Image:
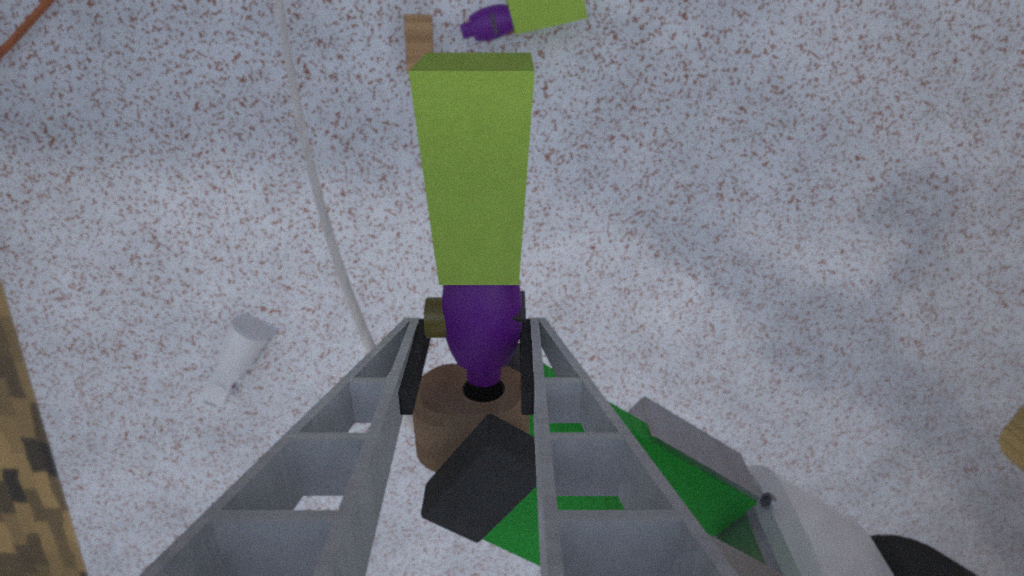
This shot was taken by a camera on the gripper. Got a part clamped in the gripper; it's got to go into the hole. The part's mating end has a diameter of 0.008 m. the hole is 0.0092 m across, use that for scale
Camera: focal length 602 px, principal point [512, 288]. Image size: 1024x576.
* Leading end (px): [483, 376]
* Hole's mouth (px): [483, 388]
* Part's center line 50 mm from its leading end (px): [478, 164]
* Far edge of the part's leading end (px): [483, 367]
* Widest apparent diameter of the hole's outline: 40 px
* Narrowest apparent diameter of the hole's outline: 25 px
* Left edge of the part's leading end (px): [467, 377]
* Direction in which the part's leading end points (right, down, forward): [0.00, 0.88, 0.48]
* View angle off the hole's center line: 51°
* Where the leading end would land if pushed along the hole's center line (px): [484, 384]
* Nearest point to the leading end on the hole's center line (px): [483, 380]

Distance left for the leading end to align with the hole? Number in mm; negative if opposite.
0.1

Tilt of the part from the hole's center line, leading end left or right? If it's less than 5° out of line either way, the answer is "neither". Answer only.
neither

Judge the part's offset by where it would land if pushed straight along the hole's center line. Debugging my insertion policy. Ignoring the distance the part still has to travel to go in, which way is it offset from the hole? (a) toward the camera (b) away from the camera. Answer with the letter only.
b
